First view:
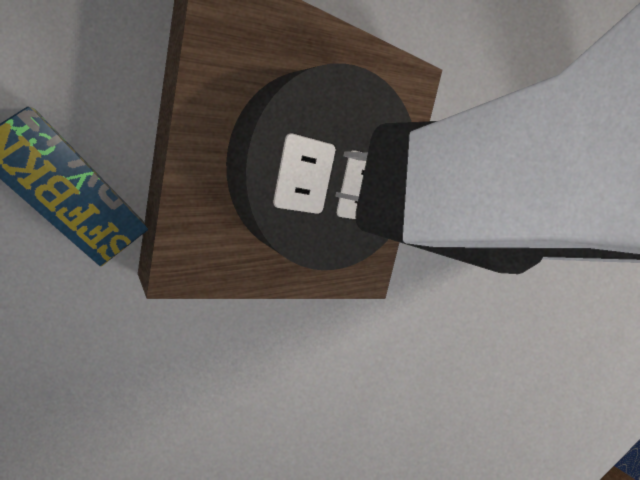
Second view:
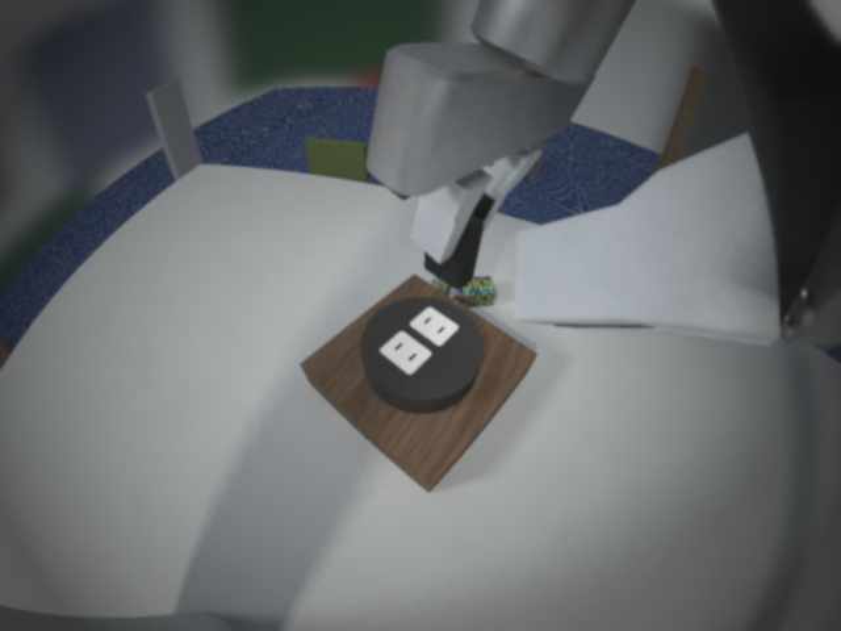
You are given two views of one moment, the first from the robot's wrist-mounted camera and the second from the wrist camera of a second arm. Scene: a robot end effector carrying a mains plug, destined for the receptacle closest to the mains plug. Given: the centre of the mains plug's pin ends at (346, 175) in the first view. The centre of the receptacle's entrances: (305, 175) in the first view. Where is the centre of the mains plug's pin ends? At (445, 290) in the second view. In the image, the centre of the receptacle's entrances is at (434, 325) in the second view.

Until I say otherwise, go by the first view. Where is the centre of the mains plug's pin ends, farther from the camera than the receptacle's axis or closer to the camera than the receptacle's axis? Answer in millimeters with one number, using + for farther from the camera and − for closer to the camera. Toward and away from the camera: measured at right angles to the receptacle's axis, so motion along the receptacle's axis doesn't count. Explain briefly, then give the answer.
The first view: leading end at (346, 175), receptacle at (305, 175)
The second view: leading end at (445, 290), receptacle at (434, 325)
Let g be the gap along the axis, d the offset away from the first view's camera, and s the offset downward in the first view
s ≈ -2.9 mm
In the first view it looks 12.8 mm out along the axis: 0.49 g + 0.87 d + 0.02 s = 12.8
In the second view it looks 23.0 mm out along the axis: 0.61 g - 0.65 d + 0.46 s = 23.0
Solving: g = 34.8 mm, d = -4.8 mm
Answer: -4.8

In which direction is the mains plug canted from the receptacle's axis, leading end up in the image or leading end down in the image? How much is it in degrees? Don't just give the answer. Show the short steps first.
Leading end at (346, 175)
20 mm back along its center line: (390, 181)
If it were straight, that would be at (388, 184)
The difference has a component of 2.9 px up in the image
At about 3.69 px/mm, that's 2.9 / 3.69 = 0.8 mm
Its back end leans asin(0.8 / 20) = 2° that way, so its leading end points down in the image
Answer: 2 degrees down

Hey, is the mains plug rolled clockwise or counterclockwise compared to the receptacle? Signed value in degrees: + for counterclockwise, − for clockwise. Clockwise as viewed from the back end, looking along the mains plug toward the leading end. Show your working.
Across its leading end, its midline runs from (342, 197) to (351, 153)
Matched to the receptacle, that would run from (342, 198) to (351, 153)
So it's rolled about 1° clockwise
Answer: -1

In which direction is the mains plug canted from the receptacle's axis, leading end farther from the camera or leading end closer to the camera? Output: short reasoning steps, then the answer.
If it were straight, the mains plug would be seen about 35° from end-on
It's seen about 38° from end-on
Its back end leans 38 - 35 = 3° farther from the camera, so its leading end points closer to the camera
Answer: Closer
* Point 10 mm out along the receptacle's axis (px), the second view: (435, 316)
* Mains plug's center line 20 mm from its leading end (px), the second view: (448, 269)
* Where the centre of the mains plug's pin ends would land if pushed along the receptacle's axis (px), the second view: (441, 323)
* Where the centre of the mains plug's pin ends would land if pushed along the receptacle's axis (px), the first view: (296, 165)

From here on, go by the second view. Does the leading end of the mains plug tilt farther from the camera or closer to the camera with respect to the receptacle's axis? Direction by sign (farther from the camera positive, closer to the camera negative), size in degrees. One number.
3

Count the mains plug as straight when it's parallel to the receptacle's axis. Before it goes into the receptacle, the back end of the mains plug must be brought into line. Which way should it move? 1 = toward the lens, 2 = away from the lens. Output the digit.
2

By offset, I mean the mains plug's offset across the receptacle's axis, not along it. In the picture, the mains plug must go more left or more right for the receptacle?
More left

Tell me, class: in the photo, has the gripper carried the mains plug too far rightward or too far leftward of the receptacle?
It has carried it too far rightward.

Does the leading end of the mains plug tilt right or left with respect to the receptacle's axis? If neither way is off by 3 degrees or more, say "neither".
neither
